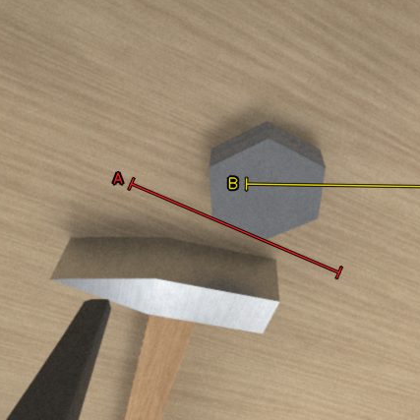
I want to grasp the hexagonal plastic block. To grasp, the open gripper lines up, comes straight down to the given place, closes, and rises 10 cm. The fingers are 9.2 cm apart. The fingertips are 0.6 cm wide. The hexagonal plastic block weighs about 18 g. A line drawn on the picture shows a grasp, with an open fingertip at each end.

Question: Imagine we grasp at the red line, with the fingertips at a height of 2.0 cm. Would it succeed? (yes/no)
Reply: no
